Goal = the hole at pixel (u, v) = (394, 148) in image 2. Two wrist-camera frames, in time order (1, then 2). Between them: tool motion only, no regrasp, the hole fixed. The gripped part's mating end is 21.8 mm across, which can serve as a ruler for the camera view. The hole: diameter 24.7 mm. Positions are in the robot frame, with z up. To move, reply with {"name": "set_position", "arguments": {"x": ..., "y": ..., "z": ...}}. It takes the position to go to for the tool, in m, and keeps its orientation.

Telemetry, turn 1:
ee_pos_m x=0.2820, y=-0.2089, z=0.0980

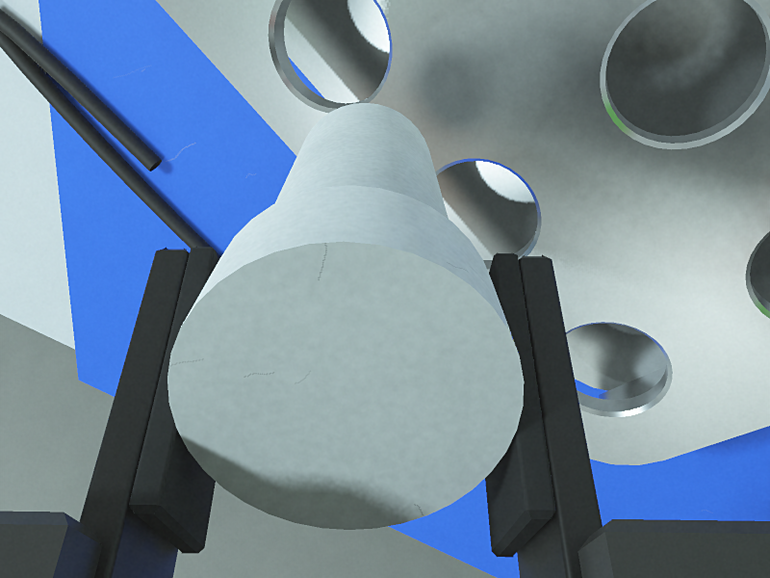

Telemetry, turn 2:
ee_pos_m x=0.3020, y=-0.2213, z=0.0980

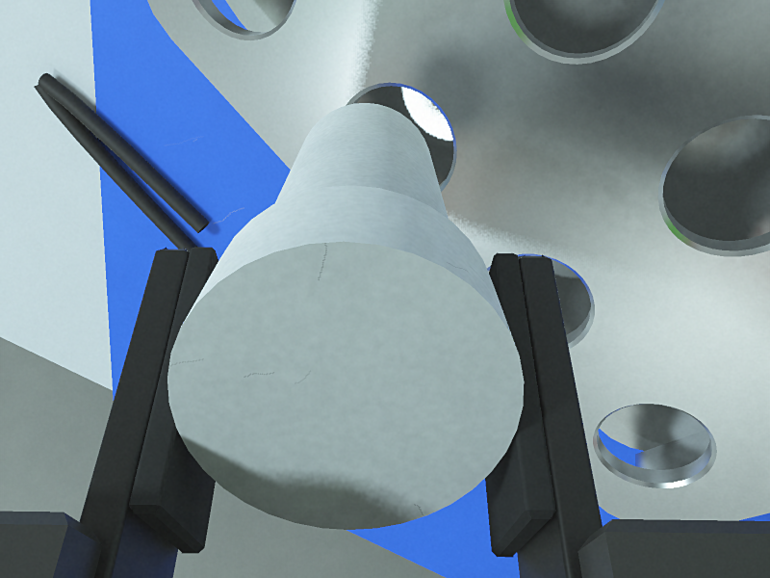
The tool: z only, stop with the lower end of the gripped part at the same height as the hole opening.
{"name": "set_position", "arguments": {"x": 0.3020, "y": -0.2213, "z": 0.0724}}
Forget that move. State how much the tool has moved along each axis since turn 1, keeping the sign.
x=0.0200, y=-0.0124, z=0.0000
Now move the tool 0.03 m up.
{"name": "set_position", "arguments": {"x": 0.3020, "y": -0.2213, "z": 0.1280}}
